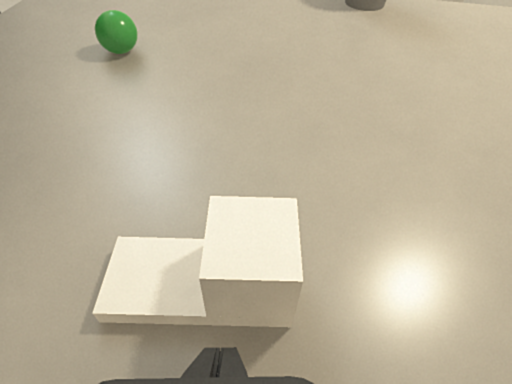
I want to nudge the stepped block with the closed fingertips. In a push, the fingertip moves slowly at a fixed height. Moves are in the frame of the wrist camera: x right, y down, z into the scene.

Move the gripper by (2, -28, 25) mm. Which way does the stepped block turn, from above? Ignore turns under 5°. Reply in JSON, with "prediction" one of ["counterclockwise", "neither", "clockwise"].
{"prediction": "neither"}

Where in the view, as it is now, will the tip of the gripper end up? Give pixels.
(228, 274)
